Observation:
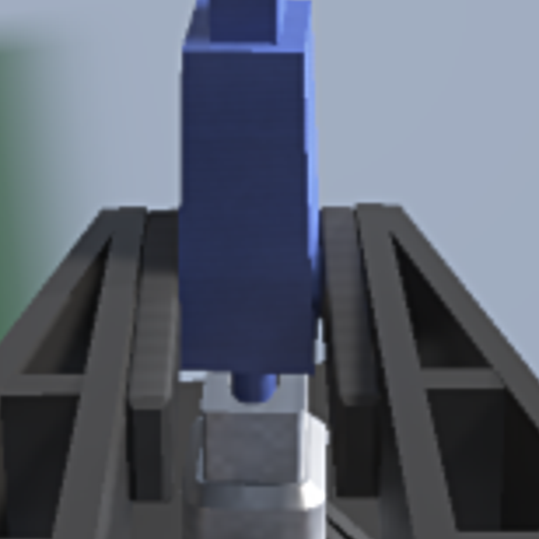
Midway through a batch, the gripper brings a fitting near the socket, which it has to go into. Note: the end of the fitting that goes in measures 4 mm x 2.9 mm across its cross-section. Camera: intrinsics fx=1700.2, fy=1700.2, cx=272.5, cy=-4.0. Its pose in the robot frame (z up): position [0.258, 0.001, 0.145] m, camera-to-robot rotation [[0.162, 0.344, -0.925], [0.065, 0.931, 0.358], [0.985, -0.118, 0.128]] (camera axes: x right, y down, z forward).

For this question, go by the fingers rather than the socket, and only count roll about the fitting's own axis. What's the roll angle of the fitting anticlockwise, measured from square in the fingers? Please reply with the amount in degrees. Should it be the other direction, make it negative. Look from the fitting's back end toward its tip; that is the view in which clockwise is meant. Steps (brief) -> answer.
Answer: Across its tip, its midline runs from (231, 386) to (274, 388)
Square in the fingers, that would run from (231, 388) to (274, 387)
So it's rolled about 5° clockwise
Final answer: -5
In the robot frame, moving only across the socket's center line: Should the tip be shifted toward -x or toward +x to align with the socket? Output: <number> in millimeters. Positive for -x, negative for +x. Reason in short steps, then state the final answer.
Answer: Move to the right ≈ 0.1 mm, along [0.14, 0.06, 0.99]
Move away from the viewer ≈ 4.2 mm, along [-0.99, 0.01, 0.14]
x: 0.1 × 0.14 + 4.2 × -0.99 = -4.1 mm
Final answer: +4.1
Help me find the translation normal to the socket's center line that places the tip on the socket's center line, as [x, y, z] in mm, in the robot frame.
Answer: [-4.1, 0.0, 0.7]
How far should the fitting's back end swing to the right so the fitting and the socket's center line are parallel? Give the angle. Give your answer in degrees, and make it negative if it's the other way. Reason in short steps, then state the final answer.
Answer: Tip at (253, 387)
20 mm back along its center line: (249, 116)
If it were straight, that would be at (249, 113)
The difference has a component of 0.2 px to the left
At about 16.06 px/mm, that's 0.2 / 16.06 = 0.0 mm
Its back end leans asin(0.0 / 20) = 0° that way
Final answer: 0
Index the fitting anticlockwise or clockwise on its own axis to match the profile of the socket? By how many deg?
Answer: 2° anticlockwise
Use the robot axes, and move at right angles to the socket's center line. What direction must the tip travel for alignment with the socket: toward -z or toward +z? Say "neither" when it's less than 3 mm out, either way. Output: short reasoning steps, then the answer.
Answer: Move to the right ≈ 0.1 mm, along [0.14, 0.06, 0.99]
Move away from the viewer ≈ 4.2 mm, along [-0.99, 0.01, 0.14]
z: 0.1 × 0.99 + 4.2 × 0.14 = 0.7 mm
Final answer: neither
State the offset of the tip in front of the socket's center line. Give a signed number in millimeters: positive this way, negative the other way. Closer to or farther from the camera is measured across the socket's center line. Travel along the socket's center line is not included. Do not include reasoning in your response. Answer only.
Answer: +4.2
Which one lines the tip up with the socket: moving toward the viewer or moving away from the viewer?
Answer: away
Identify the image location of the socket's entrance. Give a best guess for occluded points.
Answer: (254, 379)
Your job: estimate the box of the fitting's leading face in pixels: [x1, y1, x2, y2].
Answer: [230, 370, 275, 405]
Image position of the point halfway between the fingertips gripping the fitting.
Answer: (251, 250)
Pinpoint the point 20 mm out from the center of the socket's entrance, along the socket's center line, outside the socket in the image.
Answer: (251, 115)
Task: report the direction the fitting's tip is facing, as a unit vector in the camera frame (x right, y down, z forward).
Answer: [0.01, 0.93, 0.37]
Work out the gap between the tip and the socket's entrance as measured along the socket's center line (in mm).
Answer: 2.0
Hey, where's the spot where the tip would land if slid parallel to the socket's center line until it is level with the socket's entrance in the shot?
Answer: (253, 413)
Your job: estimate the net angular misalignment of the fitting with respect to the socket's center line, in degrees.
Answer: 1
